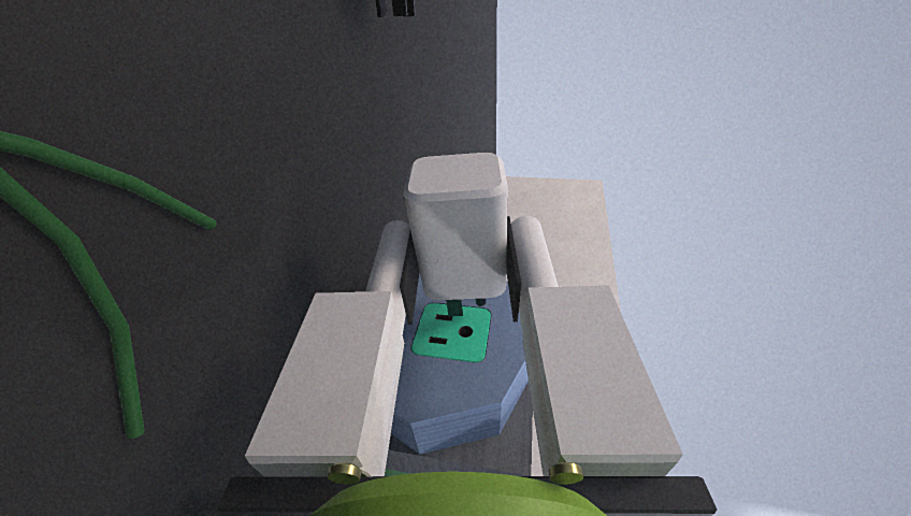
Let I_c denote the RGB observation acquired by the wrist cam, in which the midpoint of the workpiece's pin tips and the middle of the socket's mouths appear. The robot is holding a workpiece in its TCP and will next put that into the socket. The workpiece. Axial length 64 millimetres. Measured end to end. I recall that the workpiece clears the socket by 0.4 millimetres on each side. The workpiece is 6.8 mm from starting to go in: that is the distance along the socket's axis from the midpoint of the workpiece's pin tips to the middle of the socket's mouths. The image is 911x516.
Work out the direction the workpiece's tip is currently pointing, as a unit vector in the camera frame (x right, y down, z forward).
[0.09, 0.75, 0.66]
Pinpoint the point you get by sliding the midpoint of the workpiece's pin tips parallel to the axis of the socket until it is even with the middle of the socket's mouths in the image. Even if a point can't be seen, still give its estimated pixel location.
x=468, y=313
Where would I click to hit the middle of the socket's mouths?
x=452, y=330
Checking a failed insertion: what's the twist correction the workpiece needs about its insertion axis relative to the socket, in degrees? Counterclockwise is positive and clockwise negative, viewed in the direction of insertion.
-10°
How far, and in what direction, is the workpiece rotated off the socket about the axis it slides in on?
10 degrees counterclockwise
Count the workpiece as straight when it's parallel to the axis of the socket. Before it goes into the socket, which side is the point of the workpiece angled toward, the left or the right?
It's angled toward the right.
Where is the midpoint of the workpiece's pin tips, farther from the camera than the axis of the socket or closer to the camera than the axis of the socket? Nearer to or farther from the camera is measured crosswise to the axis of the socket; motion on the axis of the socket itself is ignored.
Farther
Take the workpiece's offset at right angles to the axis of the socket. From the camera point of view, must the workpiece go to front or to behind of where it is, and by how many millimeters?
To front, 9 mm
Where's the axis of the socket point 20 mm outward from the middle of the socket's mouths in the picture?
x=449, y=298
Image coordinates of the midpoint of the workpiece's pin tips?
x=467, y=303
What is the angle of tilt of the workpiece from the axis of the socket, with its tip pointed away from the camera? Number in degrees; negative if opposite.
1
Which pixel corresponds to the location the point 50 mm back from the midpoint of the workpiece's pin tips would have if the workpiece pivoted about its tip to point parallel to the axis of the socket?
x=463, y=207
